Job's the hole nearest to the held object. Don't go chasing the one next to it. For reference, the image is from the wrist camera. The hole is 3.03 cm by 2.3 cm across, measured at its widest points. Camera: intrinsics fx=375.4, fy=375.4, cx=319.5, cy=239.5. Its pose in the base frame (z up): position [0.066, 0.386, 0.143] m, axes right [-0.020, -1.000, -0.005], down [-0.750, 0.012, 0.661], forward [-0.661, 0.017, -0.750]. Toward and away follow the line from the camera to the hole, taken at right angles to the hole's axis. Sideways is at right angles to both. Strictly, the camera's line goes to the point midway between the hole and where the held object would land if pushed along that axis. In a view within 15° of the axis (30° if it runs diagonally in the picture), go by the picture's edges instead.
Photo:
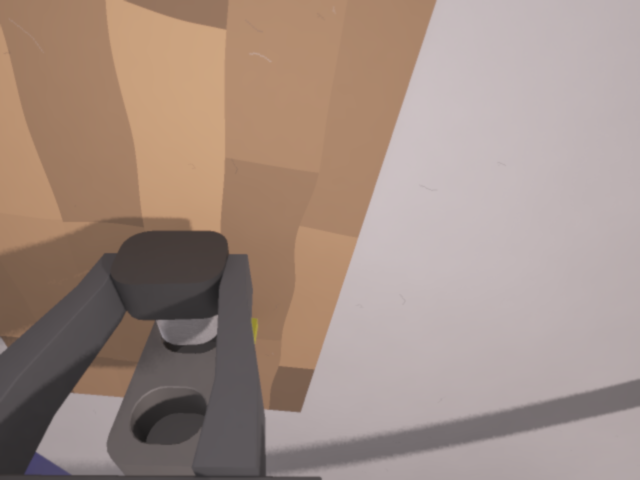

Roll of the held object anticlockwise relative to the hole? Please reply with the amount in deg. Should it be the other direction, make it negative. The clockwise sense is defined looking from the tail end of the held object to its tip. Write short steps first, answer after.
Across its tip, its midline runs from [163, 327] to [220, 325]
Matched to the hole, that would run from [164, 325] to [219, 327]
So it's rolled about 5° anticlockwise
So: 5

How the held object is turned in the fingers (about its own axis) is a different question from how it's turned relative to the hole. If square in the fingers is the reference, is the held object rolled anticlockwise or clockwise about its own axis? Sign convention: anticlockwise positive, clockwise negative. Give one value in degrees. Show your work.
Across its tip, its midline runs from [163, 327] to [220, 325]
Square in the fingers, that would run from [164, 325] to [219, 327]
So it's rolled about 5° anticlockwise
So: 5

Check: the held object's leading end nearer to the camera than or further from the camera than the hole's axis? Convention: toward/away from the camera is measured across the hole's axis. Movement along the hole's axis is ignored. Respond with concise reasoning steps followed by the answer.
Tip at [192, 326], hole at [193, 331]
Gap along the axis ≈ 8.2 mm
Pushed straight in, it lands at [194, 336]
Its miss has a component of 4.9 px nearer to the camera
Scale that way ≈ 1.64 px/mm
Offset = 4.9 / 1.64 = 3.0 mm
So: Nearer

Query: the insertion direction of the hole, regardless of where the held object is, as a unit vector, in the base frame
[-1.00, 0.08, 0.00]

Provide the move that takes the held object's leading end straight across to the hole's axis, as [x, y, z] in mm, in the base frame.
[0.1, 1.1, -2.8]

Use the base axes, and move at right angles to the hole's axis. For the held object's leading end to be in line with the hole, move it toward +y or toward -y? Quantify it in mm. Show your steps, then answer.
Move to the right ≈ 0.2 mm, along [-0.07, -0.90, -0.44]
Move further from the camera ≈ 3.0 mm, along [0.04, 0.44, -0.90]
y: 0.2 × -0.9 + 3.0 × 0.44 = 1.1 mm
So: +y, 1.1 mm

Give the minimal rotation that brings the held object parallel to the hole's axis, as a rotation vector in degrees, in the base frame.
[0, 0, 0]

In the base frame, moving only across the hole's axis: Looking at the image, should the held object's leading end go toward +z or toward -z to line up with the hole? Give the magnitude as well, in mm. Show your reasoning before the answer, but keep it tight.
Move to the right ≈ 0.2 mm, along [-0.07, -0.90, -0.44]
Move further from the camera ≈ 3.0 mm, along [0.04, 0.44, -0.90]
z: 0.2 × -0.44 + 3.0 × -0.9 = -2.8 mm
So: -z, 2.8 mm
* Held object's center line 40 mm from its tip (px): [175, 267]
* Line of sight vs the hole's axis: 37°
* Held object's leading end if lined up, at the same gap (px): [191, 321]
